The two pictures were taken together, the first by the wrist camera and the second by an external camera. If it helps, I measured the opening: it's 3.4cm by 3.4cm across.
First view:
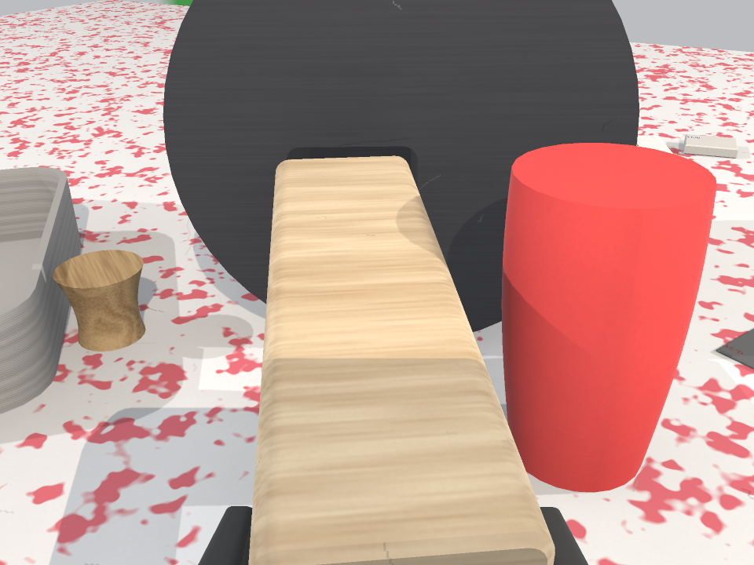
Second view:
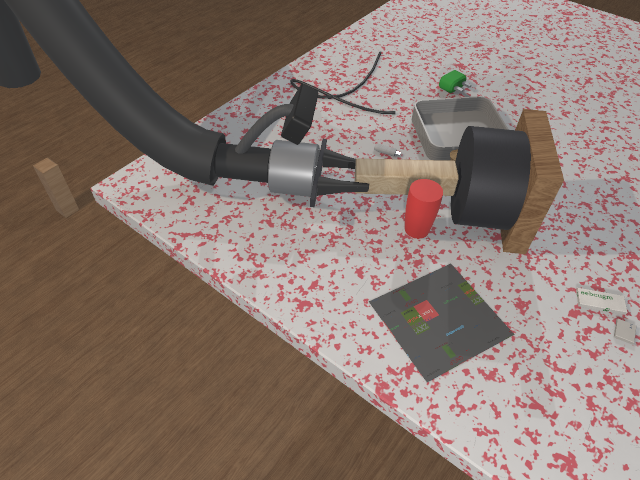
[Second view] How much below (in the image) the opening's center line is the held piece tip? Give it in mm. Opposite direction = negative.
-0.8

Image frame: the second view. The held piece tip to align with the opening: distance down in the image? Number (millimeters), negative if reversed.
+0.8

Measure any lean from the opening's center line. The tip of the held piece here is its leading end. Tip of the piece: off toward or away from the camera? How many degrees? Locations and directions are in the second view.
Away, 3.9°

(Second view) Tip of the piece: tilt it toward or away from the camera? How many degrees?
Toward, 3.9°

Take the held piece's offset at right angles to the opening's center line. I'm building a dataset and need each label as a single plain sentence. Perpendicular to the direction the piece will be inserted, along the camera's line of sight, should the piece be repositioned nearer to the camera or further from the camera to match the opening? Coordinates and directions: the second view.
It should be repositioned nearer to the camera.

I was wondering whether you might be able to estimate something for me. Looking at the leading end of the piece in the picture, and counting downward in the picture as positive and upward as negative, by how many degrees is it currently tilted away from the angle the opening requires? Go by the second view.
-4.7°

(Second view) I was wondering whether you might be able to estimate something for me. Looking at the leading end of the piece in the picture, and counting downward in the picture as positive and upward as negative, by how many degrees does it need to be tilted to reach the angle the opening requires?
+4.7°
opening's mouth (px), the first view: (353,208)
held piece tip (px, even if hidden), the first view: (343,217)
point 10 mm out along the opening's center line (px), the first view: (351,223)
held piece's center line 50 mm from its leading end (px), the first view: (357,315)
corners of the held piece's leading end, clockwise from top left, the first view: (279,162), (403,158), (402,268), (287,273)
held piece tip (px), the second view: (454,178)
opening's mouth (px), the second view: (457,179)
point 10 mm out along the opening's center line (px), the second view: (449,178)
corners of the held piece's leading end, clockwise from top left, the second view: (455,160), (458,177), (453,195), (450,179)
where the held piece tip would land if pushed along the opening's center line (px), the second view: (457,178)
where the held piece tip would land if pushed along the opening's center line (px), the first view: (344,212)

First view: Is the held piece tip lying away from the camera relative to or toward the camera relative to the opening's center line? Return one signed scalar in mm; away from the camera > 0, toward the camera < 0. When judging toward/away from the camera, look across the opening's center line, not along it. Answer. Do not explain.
+1.3

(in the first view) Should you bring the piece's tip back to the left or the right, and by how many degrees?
The right, 6.1°

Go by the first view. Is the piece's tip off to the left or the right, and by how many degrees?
The left, 6.1°
